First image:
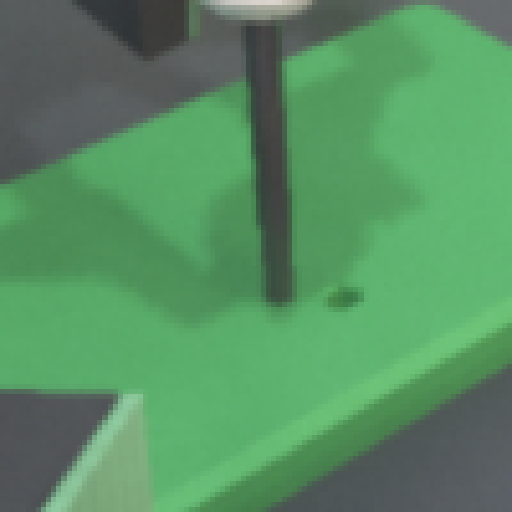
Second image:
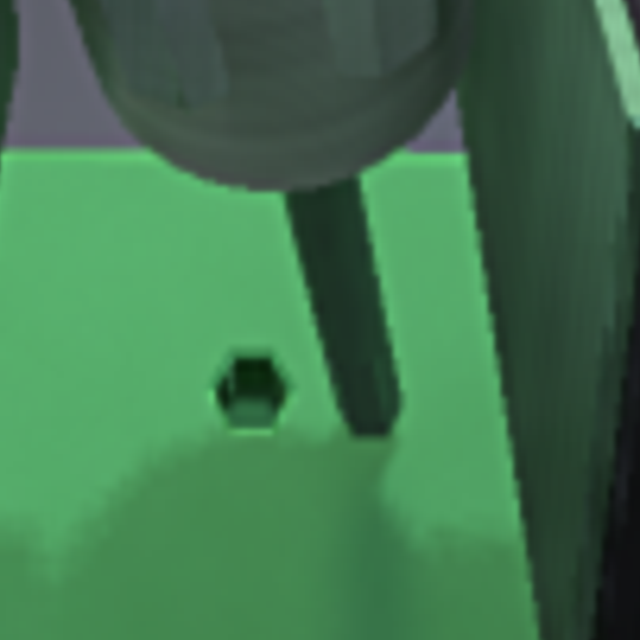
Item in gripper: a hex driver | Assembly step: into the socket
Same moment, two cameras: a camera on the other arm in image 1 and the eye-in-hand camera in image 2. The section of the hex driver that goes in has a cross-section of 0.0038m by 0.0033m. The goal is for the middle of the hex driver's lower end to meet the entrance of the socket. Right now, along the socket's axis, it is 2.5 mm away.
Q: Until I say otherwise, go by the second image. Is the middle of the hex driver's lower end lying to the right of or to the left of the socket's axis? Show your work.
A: Leading end at (370, 409), socket at (251, 390)
Gap along the axis ≈ 2.5 mm
Pushed straight in, it lands at (370, 427)
Its miss has a component of 116.7 px to the right
Scale that way ≈ 17.22 px/mm
Offset = 116.7 / 17.22 = 6.8 mm
Final answer: Right

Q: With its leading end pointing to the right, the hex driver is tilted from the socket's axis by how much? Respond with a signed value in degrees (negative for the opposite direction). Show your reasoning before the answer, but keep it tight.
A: Leading end at (370, 409)
30 mm back along its center line: (308, 128)
If it were straight, that would be at (371, 129)
The difference has a component of 62.7 px to the left
At about 21.88 px/mm, that's 62.7 / 21.88 = 2.9 mm
Its upper end leans asin(2.9 / 30) = 6° that way, so its leading end points to the right
Final answer: 6

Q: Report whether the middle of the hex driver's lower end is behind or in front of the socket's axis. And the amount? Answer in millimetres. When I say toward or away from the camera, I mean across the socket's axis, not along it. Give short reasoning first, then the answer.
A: The second image: leading end at (370, 409), socket at (251, 390)
The first image: leading end at (279, 298), socket at (342, 296)
Let g be the gap along the axis, d the offset away from the second image's camera, and s the offset to the right in the second image
s ≈ 6.8 mm
In the second image it looks -1.5 mm out along the axis: 0.37 g + 0.92 d - 0.07 s = -1.5
In the first image it looks 0.8 mm out along the axis: 0.79 g - 0.52 d - 0.33 s = 0.8
Solving: g = 2.5 mm, d = -2.1 mm
Final answer: In front, 2.1 mm
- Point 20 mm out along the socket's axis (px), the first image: (320, 151)
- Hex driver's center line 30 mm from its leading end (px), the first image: (263, 61)
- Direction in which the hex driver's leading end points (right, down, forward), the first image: [-0.05, 0.84, 0.54]
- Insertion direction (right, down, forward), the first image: [0.03, 0.81, 0.59]
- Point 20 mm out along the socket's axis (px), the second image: (235, 222)
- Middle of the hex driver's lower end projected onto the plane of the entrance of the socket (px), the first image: (282, 315)
